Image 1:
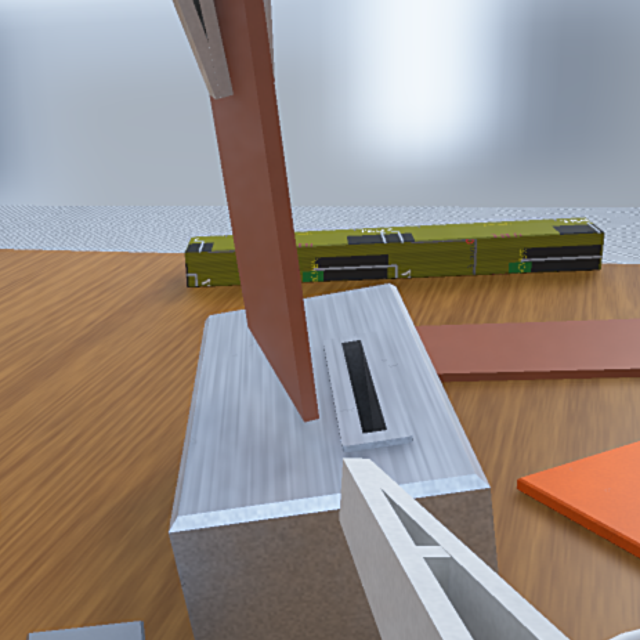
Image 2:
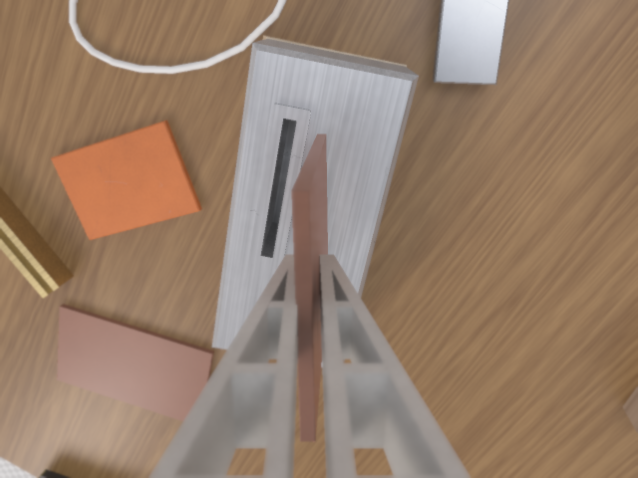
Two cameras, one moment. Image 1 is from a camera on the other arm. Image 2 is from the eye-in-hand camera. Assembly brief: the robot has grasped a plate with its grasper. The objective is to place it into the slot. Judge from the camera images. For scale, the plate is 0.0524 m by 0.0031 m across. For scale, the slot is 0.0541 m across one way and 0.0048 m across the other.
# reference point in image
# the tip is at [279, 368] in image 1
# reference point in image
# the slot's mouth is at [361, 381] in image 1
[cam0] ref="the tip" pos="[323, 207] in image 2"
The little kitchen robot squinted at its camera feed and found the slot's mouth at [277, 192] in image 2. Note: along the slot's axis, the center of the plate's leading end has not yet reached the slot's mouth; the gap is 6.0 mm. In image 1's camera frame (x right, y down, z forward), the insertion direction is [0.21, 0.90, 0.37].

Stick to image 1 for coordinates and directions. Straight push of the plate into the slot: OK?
No. Tilt the plate's tail end 5° away from the camera, pivoting on its tip. Turn it 12° clockwise, as seen from its tail end. Shift the plate 17.3 mm right and 0.6 mm towards the camera. Then guide it straight in.
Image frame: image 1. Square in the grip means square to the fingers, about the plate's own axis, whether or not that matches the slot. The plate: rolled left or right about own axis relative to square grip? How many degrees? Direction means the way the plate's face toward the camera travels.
1° right
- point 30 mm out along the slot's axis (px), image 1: [342, 250]
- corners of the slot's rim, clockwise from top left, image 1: [341, 342], [360, 339], [387, 430], [362, 433]
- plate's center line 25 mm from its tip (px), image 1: [263, 263]
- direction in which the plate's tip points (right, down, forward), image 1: [0.19, 0.87, 0.46]
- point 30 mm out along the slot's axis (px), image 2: [267, 221]
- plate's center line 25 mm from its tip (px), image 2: [319, 227]
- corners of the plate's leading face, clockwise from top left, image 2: [317, 134], [326, 133], [328, 275], [319, 275]
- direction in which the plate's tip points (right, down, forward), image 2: [0.06, -0.29, 0.95]
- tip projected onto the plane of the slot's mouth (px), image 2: [323, 202]
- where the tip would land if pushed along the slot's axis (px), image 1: [284, 392]
